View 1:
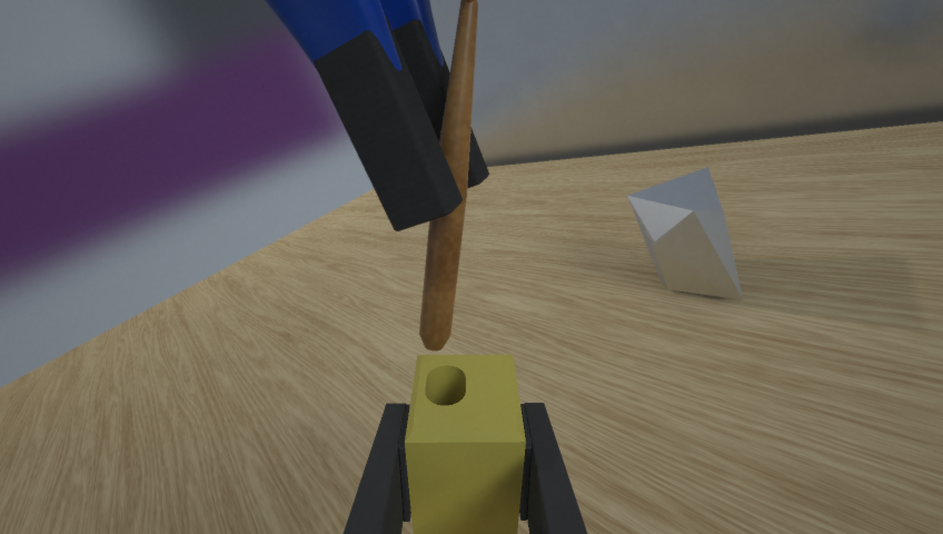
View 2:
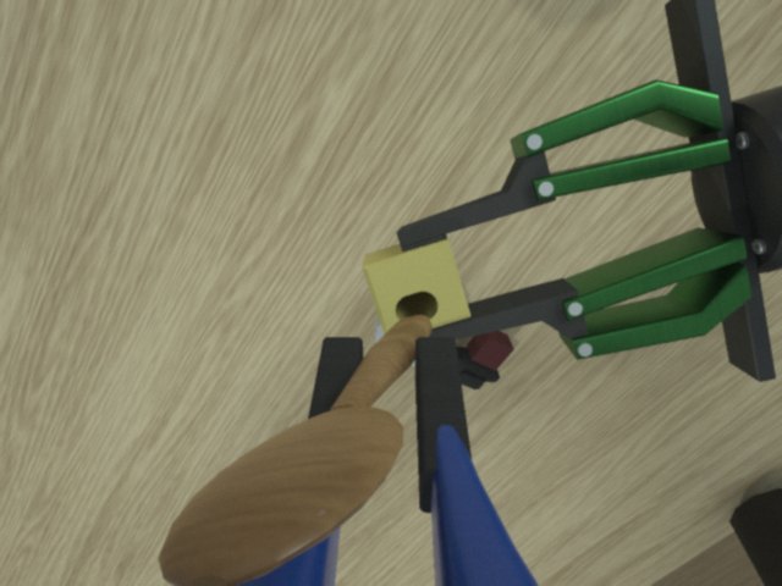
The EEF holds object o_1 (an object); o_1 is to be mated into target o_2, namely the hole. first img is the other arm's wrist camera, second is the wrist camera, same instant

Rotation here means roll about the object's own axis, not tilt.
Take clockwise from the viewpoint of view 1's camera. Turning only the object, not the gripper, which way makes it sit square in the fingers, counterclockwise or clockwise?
clockwise
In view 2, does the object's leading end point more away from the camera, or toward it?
away
